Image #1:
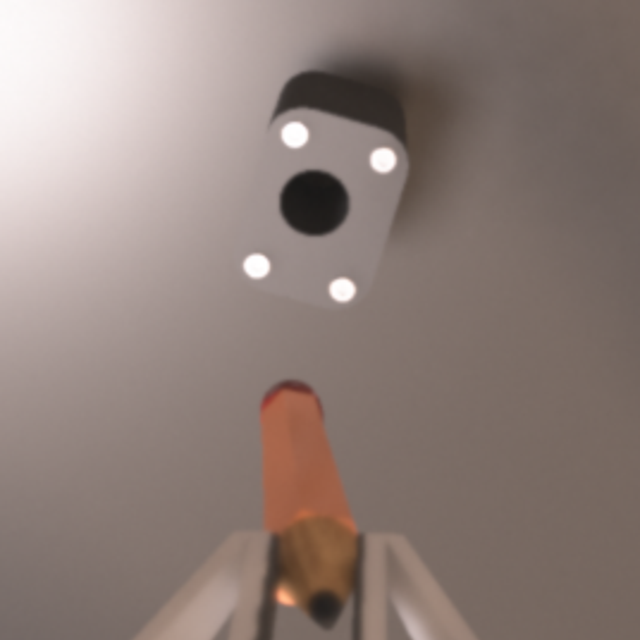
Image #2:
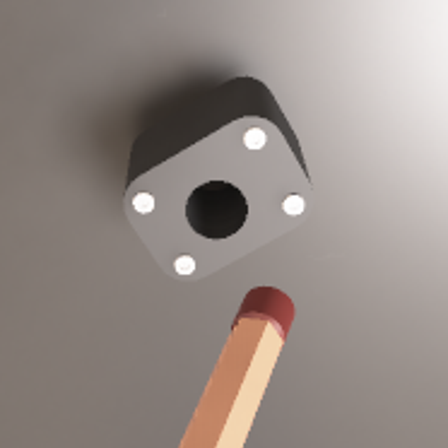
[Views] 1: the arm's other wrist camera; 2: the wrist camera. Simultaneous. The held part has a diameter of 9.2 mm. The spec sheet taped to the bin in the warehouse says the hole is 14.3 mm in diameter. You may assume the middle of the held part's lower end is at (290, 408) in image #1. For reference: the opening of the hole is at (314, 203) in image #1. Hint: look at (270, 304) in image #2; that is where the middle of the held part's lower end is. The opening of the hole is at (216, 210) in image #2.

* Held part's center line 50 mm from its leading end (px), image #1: (303, 482)
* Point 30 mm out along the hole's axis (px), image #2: (220, 265)
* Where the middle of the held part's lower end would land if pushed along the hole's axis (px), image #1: (314, 254)
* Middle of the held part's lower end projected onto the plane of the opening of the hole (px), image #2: (250, 176)
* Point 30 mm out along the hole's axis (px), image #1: (304, 259)

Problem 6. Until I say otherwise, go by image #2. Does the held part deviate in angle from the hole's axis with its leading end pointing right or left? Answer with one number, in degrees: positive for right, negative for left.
18.7

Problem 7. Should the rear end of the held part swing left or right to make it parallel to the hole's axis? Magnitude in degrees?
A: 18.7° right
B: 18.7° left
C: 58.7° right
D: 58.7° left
A
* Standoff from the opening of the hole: 63.8 mm

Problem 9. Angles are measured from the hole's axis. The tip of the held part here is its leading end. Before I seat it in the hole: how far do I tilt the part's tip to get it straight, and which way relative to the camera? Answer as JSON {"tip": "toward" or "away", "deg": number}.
{"tip": "away", "deg": 8.3}

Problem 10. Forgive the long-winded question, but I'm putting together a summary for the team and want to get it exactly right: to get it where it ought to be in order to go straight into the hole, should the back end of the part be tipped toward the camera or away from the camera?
Toward

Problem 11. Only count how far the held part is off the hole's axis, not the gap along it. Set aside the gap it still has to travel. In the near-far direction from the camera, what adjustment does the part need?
Move it farther from the camera.

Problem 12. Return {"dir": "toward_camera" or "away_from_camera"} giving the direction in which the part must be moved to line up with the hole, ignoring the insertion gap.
{"dir": "away_from_camera"}
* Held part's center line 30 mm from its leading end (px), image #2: (221, 419)

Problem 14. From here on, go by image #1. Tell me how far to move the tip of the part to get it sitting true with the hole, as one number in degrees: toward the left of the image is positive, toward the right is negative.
-2.9°

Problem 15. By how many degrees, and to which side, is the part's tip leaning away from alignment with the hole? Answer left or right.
2.9 degrees, left
